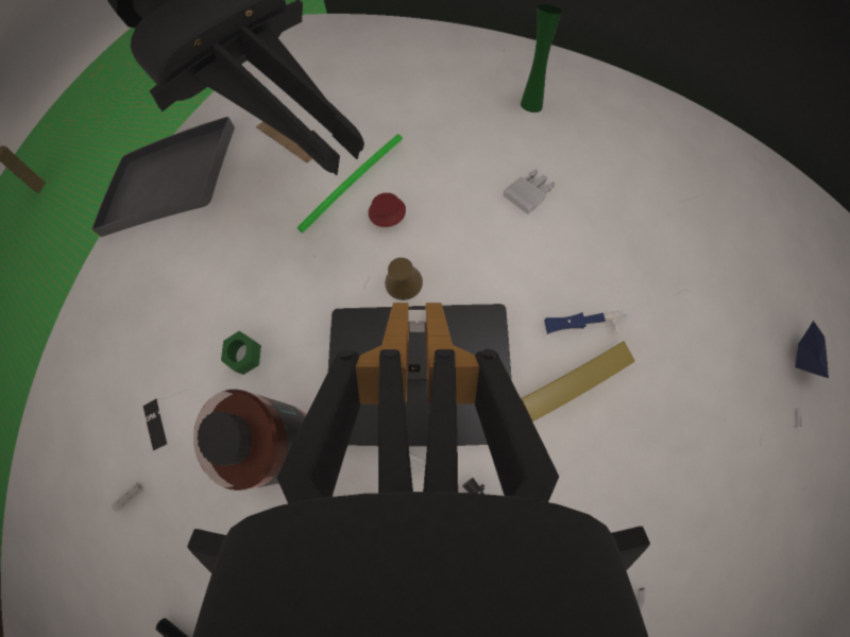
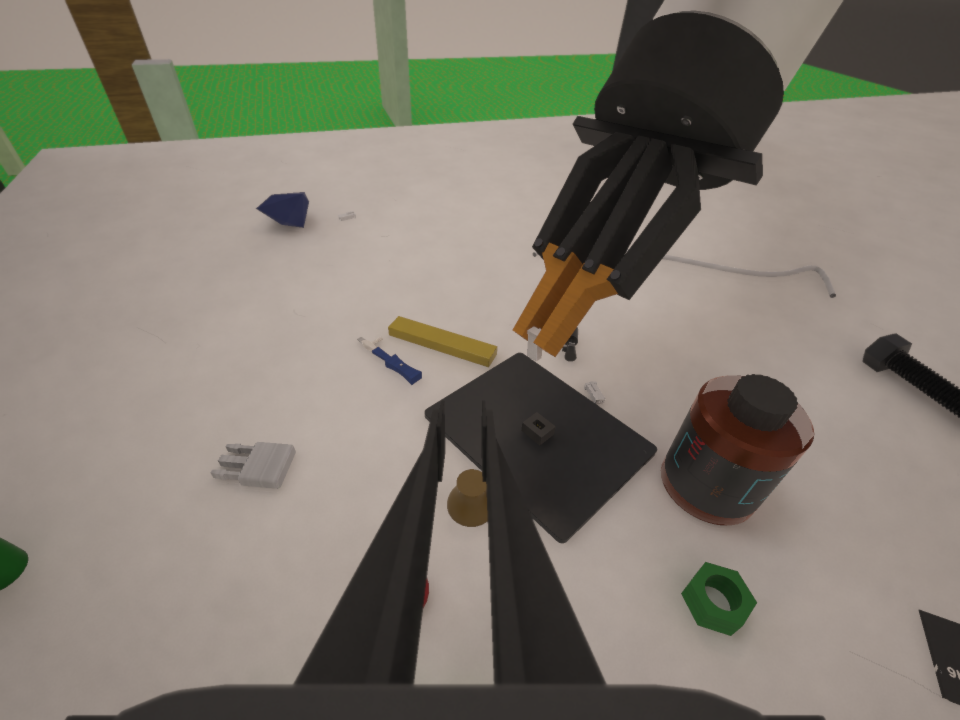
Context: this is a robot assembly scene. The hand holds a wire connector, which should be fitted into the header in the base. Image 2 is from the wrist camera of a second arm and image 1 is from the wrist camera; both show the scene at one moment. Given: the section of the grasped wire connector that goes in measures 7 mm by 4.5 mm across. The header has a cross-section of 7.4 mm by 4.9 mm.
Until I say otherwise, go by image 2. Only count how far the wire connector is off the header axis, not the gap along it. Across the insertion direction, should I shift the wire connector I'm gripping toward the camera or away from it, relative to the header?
I should shift it away from the camera.

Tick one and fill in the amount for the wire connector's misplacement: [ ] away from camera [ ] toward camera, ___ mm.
Toward camera, 3.1 mm

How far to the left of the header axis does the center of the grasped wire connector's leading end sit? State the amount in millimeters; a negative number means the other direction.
9.5

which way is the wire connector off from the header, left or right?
left

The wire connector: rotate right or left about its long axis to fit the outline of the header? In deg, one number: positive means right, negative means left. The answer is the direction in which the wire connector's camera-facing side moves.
0
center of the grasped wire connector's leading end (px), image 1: [417, 327]
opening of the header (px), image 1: [414, 368]
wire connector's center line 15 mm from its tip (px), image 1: [417, 317]
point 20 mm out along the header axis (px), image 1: [411, 361]
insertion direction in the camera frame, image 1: [0.05, 0.33, 0.94]
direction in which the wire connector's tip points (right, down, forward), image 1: [-0.02, 0.33, 0.94]
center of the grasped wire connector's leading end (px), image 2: [534, 357]
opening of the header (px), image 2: [539, 424]
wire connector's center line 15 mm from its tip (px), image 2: [535, 334]
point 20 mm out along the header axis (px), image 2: [543, 402]
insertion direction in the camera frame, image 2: [-0.03, 0.73, 0.68]
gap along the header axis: 56.5 mm
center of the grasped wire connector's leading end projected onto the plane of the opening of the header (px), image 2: [523, 425]
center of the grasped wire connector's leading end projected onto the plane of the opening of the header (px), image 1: [423, 355]
